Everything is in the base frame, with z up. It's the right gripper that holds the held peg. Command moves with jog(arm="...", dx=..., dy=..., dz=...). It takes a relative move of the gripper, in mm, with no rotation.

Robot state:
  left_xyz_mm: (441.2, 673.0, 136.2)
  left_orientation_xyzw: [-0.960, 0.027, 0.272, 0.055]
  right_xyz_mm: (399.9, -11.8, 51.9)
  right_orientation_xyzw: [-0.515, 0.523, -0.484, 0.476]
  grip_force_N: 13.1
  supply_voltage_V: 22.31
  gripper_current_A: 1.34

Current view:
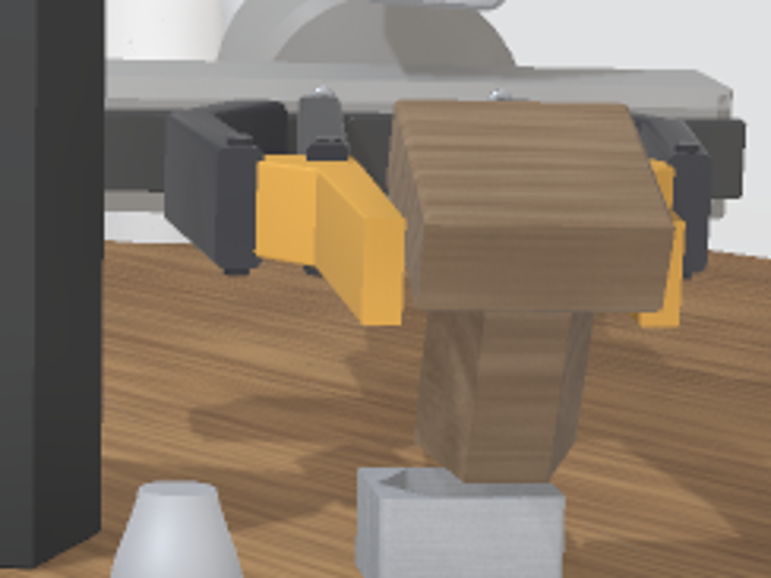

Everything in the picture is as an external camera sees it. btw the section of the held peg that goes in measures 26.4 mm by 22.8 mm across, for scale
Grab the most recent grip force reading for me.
13.1 N
